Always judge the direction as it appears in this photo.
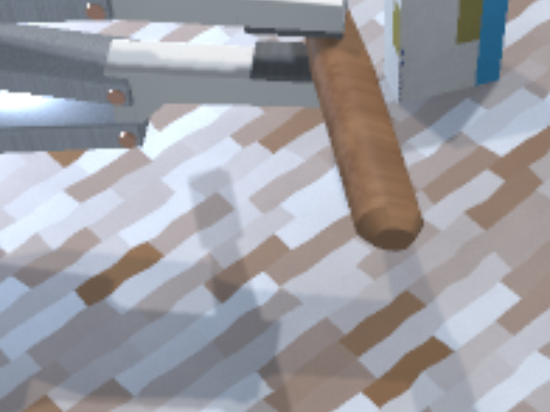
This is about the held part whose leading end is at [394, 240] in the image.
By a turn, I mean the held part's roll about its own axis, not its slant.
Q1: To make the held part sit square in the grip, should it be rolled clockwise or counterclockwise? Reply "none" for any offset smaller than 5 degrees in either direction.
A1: Counterclockwise
